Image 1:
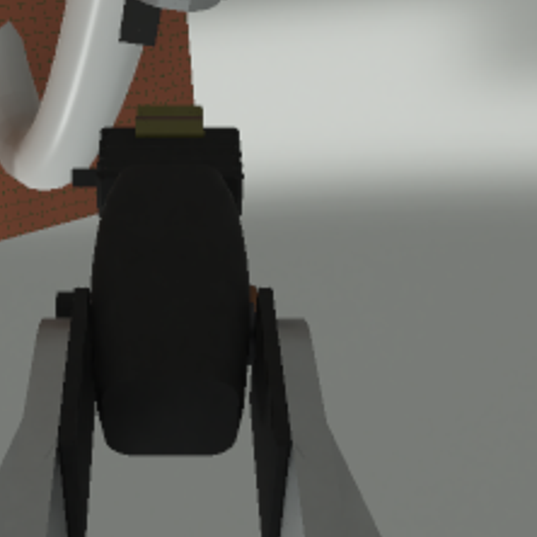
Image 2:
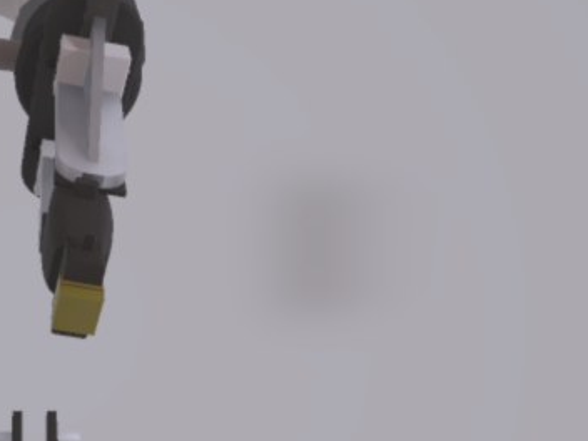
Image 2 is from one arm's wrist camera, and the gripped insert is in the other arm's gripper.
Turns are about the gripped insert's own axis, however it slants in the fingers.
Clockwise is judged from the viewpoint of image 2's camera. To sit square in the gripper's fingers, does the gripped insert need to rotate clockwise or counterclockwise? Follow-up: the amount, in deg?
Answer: 0°
